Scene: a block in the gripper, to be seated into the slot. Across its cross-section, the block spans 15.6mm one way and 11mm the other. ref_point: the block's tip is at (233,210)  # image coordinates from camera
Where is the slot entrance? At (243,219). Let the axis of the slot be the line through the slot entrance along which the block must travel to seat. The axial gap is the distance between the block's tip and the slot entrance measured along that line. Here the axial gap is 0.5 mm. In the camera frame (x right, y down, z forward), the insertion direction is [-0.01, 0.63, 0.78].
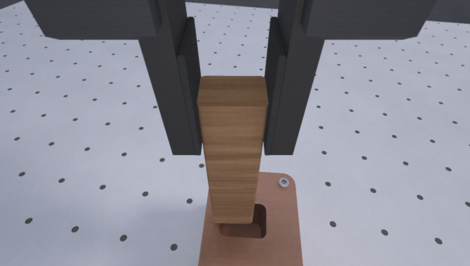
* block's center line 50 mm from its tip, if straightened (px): (234,134)
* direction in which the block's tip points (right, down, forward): [0.00, 0.66, 0.75]
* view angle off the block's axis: 25°
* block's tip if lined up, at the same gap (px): (243,219)
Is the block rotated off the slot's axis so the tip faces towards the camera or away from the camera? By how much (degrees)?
towards, 3°
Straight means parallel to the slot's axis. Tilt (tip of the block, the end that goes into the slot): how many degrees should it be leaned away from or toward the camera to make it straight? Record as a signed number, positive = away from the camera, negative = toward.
3°
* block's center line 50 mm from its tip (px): (232,127)
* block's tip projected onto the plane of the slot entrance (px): (233,210)
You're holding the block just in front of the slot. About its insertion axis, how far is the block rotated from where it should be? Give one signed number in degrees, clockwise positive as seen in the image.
-4°
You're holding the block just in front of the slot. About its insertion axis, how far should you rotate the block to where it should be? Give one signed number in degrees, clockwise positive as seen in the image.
+4°
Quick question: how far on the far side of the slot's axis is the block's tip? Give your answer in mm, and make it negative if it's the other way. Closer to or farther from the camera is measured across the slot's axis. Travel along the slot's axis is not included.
3.3
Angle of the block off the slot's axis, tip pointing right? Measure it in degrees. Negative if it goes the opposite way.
1
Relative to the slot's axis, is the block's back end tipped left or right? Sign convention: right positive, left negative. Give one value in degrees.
-1
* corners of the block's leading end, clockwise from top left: (214,198), (251,198), (252,223), (213,223)
